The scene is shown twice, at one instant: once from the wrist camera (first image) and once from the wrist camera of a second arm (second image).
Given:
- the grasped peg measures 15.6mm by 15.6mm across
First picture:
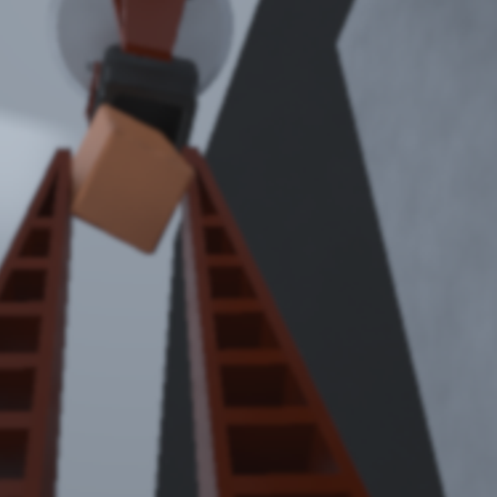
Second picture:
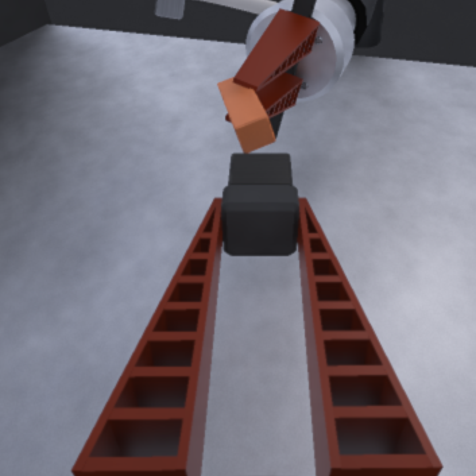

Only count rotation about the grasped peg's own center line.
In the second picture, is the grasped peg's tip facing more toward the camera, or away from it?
toward
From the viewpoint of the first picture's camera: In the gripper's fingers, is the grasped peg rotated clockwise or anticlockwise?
clockwise
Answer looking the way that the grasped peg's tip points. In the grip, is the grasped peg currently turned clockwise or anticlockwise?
clockwise
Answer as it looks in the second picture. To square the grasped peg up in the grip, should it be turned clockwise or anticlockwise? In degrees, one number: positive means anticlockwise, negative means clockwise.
-28
